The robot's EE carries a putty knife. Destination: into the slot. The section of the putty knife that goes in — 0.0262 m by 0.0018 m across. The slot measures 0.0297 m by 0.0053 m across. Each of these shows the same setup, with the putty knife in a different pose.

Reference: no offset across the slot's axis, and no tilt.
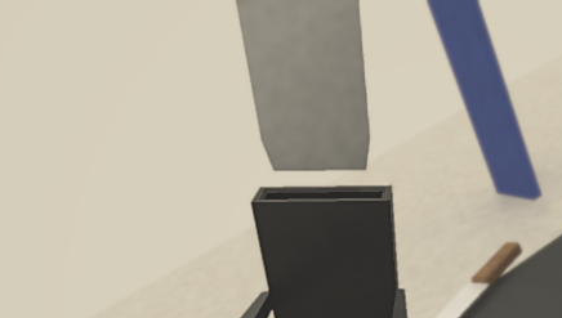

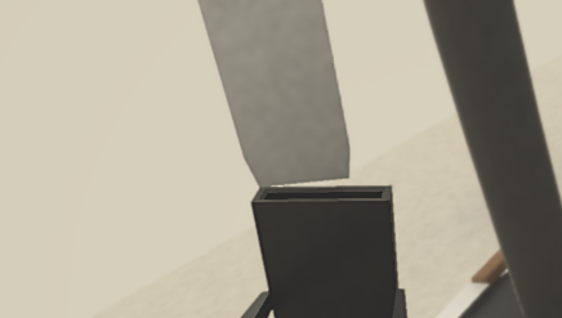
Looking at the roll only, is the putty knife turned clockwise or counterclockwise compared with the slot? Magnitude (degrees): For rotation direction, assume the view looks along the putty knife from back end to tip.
0°
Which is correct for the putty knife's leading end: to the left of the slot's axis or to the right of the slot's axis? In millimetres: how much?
4 mm left
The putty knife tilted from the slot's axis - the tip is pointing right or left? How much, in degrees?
5° right

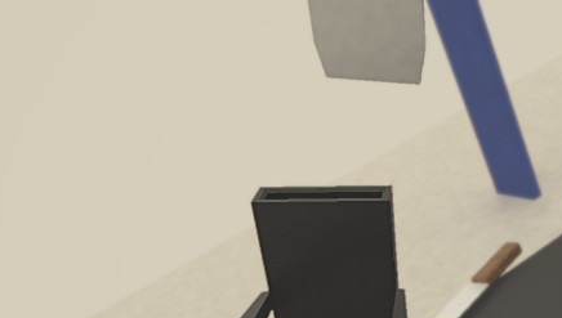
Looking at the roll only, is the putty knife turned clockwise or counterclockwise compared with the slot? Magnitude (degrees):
16° clockwise
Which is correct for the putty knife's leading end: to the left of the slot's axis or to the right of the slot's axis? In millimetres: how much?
15 mm right
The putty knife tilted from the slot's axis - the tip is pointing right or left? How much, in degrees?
2° right

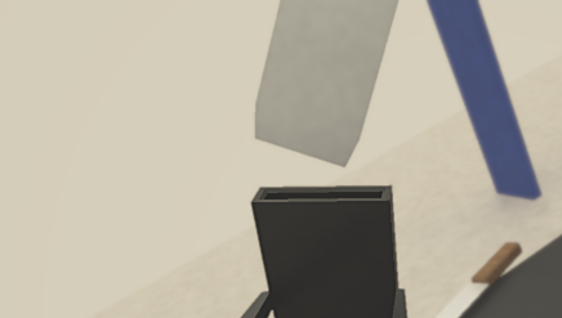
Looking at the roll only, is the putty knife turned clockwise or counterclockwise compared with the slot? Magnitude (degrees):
3° counterclockwise
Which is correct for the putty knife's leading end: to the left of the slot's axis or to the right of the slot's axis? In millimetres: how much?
4 mm left
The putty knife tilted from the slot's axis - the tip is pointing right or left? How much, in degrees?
22° left

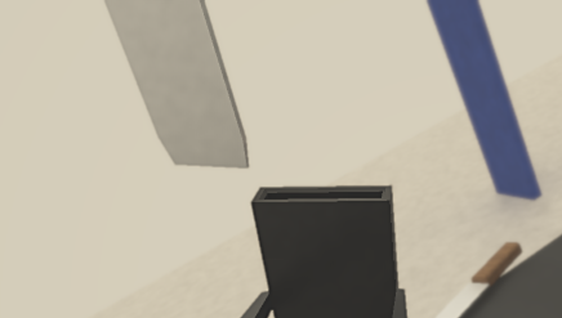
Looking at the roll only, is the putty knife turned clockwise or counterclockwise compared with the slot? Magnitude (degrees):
18° clockwise
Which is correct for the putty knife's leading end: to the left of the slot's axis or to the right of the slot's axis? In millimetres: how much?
27 mm left
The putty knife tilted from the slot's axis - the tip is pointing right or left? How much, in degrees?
6° right
